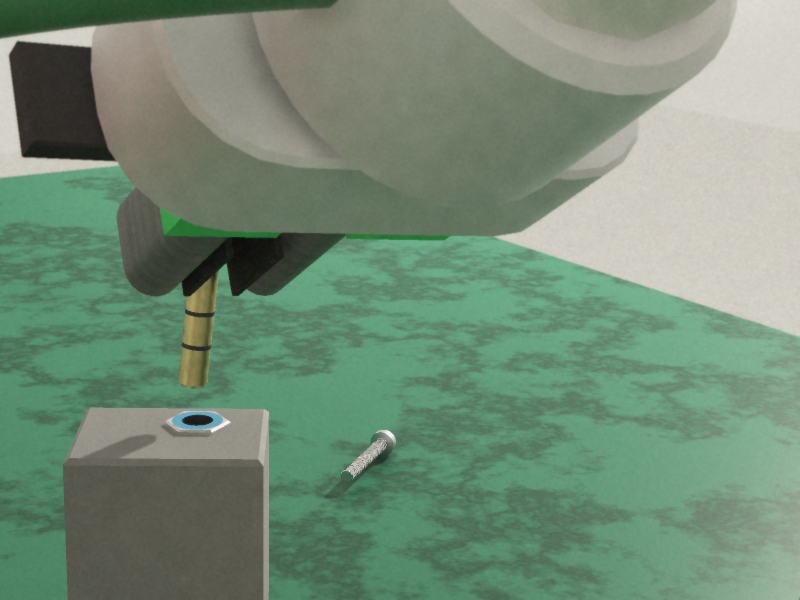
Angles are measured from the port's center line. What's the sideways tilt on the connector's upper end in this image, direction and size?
Right, 6°
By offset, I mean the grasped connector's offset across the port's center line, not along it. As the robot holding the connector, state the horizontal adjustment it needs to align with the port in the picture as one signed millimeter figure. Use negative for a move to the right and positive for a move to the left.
-1 mm
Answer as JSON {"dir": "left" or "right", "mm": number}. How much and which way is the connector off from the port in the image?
{"dir": "left", "mm": 1}
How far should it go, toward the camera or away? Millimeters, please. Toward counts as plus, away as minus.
+4 mm
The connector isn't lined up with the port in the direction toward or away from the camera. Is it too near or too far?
Too far
